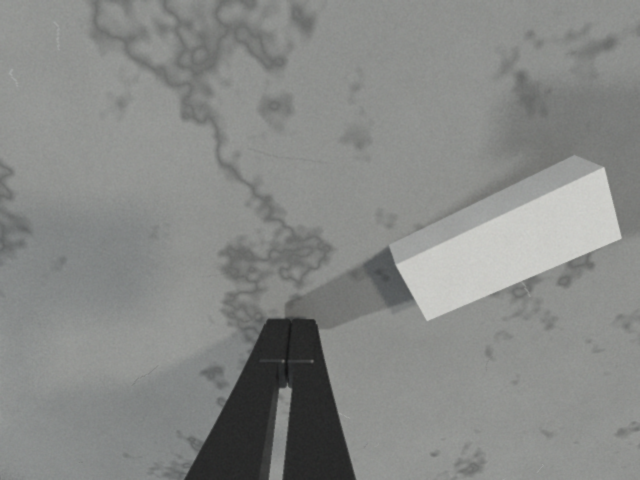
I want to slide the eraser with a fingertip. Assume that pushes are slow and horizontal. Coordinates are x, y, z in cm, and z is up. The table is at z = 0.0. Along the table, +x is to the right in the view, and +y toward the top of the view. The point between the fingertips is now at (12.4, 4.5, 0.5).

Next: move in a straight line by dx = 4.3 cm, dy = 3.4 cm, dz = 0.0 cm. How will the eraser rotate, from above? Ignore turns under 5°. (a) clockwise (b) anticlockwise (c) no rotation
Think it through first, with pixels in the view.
The push goes from (291, 331) to (424, 246).
In the view, it goes mostly right.
The center of mass is at (497, 241).
The push's line passes above the center of mass.
Pushing right, above the center of mass, turns it clockwise.
Answer: a
